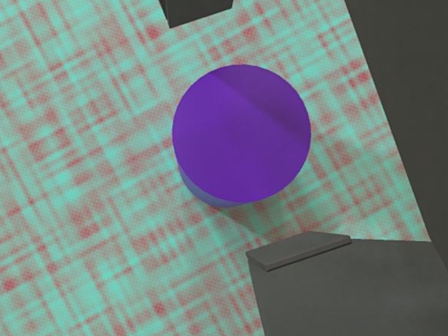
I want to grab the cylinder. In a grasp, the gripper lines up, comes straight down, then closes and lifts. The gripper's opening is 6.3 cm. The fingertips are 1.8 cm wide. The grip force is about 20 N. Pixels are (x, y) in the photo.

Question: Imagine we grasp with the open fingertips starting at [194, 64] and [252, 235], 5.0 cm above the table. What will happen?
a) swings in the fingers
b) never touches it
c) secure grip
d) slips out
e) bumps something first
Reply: c
